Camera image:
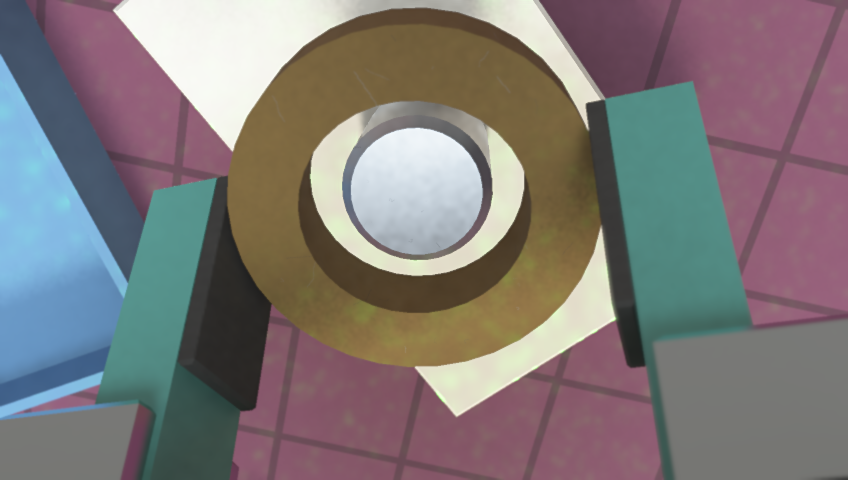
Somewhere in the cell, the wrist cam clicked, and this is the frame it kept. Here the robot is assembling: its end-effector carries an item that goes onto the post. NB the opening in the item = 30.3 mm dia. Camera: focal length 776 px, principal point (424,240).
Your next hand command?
Tilt the item's tail end 3 degrees left and 6 degrees toward the camera, pivoting on its leading end. Then push it straight on.
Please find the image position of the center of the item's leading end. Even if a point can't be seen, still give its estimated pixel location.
(417,182)
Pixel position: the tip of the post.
(416,193)
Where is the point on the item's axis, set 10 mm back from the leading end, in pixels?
(414,212)
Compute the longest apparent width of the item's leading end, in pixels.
343
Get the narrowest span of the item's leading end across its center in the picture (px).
316
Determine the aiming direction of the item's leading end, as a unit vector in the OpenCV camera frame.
[0.03, -0.46, 0.89]
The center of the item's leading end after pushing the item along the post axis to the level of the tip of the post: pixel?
(418,176)
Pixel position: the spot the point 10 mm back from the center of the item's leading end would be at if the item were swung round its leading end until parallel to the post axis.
(412,204)
